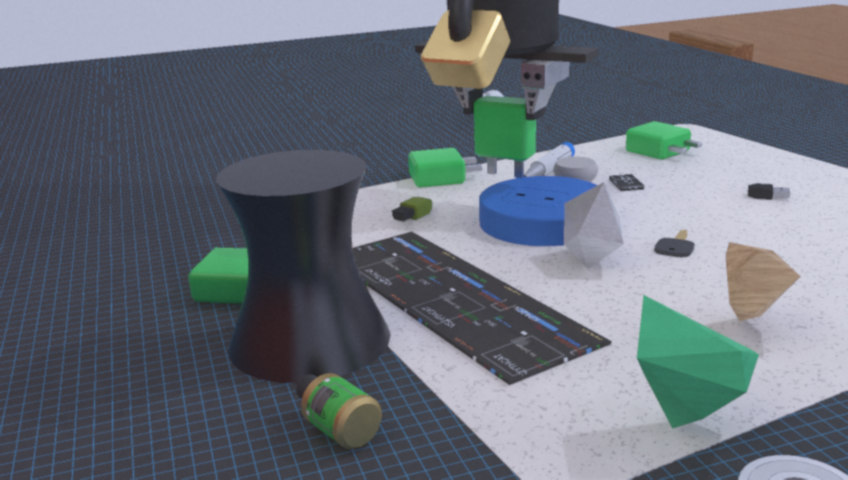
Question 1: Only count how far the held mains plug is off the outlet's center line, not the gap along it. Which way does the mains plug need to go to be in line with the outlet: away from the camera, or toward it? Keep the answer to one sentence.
It needs to go toward the camera.
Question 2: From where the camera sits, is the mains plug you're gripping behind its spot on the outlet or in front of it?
Behind
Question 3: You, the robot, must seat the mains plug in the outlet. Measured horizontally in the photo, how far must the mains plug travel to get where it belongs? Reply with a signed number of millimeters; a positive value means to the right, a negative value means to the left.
+21 mm
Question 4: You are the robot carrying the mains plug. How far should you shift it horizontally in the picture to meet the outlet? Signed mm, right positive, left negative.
+21 mm
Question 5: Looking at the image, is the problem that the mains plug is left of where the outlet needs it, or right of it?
It's left of it.
